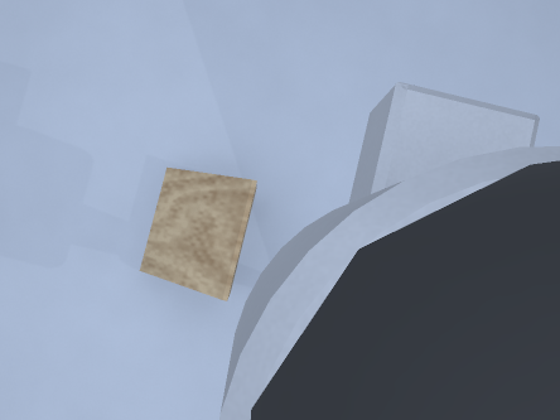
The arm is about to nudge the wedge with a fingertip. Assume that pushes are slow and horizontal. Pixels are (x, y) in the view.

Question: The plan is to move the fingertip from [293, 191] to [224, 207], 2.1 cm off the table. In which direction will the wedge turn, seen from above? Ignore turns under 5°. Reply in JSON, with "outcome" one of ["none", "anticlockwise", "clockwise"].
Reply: {"outcome": "anticlockwise"}
